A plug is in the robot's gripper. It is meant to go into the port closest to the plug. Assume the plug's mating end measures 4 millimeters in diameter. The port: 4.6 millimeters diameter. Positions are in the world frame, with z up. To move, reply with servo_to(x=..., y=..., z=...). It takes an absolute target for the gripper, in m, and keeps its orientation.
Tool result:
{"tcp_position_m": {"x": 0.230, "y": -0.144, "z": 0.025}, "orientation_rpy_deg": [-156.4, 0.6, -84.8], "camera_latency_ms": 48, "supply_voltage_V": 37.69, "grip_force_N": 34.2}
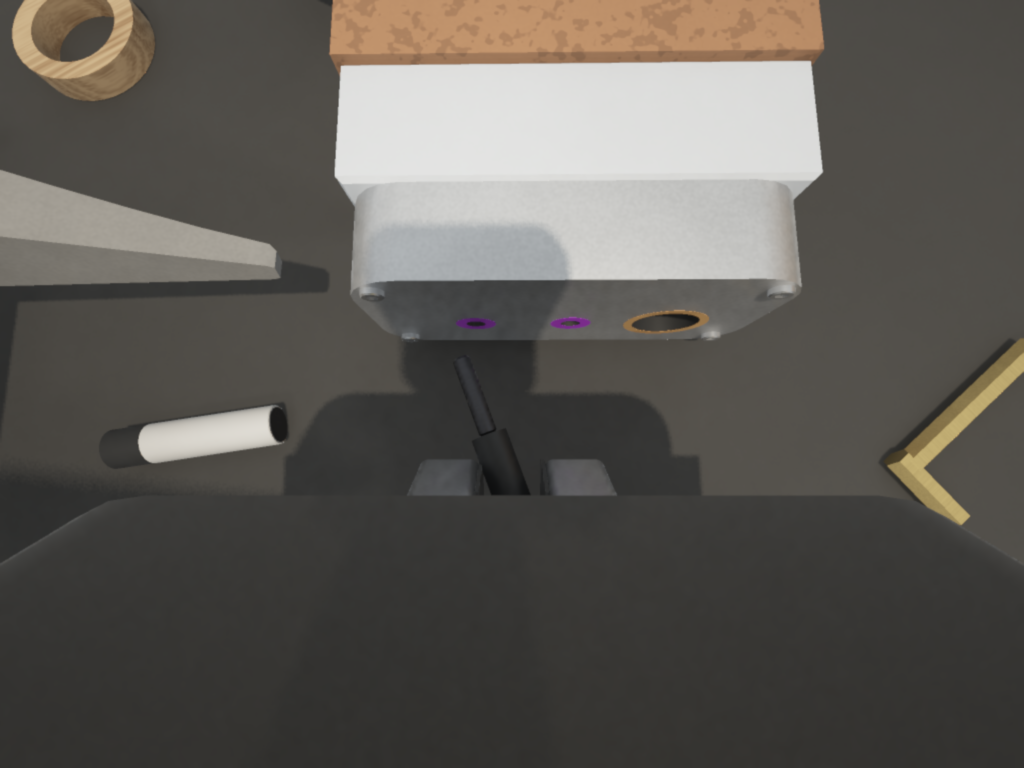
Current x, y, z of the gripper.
{"x": 0.230, "y": -0.144, "z": 0.025}
